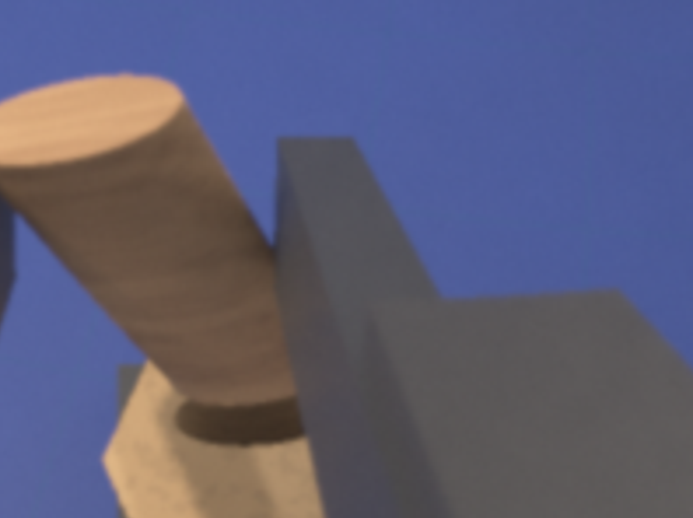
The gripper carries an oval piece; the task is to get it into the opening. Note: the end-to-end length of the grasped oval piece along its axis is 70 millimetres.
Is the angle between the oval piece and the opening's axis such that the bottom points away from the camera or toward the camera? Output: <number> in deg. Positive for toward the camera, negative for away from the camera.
-1
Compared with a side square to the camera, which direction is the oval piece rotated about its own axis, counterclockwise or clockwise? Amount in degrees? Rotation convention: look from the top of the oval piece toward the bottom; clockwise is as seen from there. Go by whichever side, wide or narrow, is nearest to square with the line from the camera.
clockwise, 32°
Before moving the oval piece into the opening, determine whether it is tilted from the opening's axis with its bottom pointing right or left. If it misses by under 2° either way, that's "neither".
right
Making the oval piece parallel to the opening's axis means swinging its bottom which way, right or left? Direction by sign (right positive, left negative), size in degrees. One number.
-14
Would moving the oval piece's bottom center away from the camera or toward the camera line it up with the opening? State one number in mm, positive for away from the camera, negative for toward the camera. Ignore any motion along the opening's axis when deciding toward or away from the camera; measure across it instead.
1
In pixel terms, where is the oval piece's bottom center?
(255,372)
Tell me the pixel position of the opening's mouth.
(257,413)
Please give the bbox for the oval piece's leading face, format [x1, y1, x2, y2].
[176, 340, 337, 405]
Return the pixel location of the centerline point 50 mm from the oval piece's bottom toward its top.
(135,213)
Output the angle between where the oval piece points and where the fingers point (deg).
52°
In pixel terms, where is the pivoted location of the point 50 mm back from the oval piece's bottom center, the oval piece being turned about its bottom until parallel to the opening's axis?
(240,194)
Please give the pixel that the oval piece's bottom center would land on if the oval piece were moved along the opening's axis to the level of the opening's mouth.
(259,421)
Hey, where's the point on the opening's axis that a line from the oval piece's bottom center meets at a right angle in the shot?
(253,364)
